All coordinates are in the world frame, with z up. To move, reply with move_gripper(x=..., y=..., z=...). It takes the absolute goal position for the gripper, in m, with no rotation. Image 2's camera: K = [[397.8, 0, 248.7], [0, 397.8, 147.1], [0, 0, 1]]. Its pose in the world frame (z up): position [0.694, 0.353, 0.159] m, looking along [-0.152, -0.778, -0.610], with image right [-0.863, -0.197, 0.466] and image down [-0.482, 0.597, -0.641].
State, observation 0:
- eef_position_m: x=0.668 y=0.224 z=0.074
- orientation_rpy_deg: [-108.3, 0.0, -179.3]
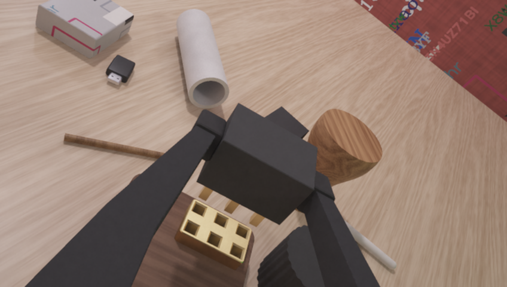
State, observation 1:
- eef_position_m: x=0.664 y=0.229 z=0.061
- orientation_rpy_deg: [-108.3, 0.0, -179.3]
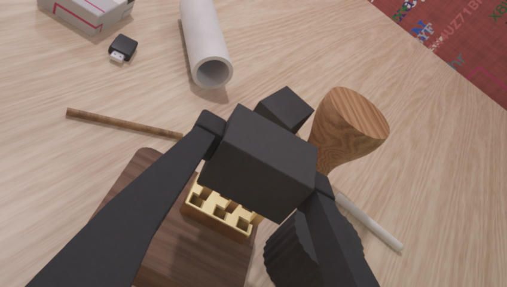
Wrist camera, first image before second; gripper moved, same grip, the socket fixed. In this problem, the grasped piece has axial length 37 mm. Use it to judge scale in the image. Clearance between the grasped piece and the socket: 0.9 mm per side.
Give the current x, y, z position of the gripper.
x=0.664 y=0.229 z=0.061

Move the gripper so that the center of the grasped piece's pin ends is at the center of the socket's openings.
move_gripper(x=0.664, y=0.221, z=0.048)

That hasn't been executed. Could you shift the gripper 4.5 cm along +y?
move_gripper(x=0.664, y=0.274, z=0.061)
